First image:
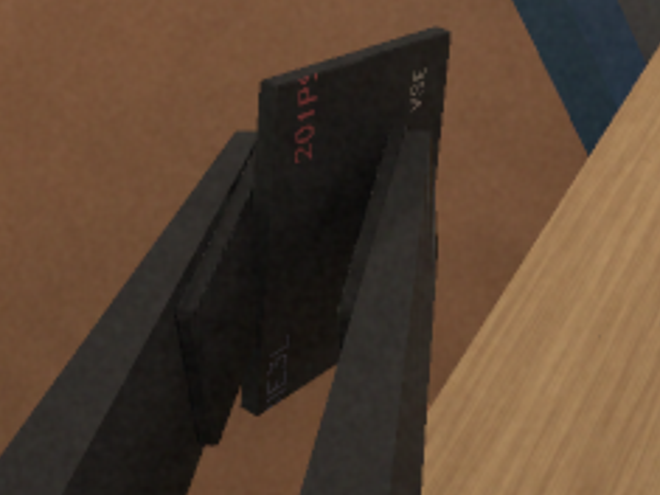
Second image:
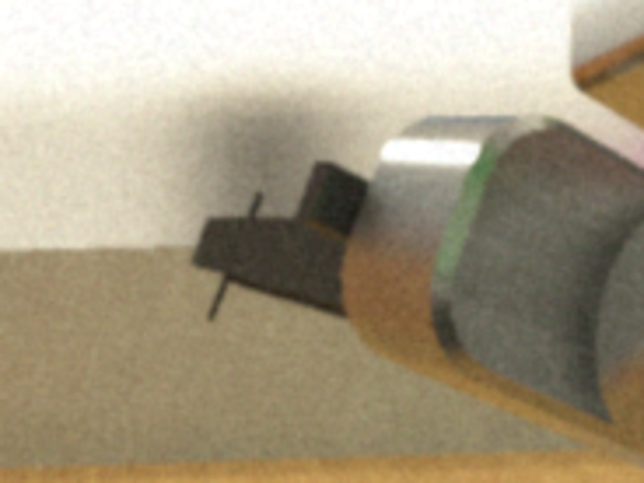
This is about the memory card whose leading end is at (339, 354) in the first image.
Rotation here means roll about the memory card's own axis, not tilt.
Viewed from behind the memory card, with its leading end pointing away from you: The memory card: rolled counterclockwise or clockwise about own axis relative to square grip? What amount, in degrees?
31° clockwise
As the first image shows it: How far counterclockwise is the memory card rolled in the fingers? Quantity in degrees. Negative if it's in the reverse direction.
-31
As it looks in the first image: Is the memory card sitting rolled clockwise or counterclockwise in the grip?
Clockwise
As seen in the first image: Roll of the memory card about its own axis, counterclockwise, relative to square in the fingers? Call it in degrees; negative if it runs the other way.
-31
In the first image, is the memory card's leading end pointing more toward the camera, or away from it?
Away
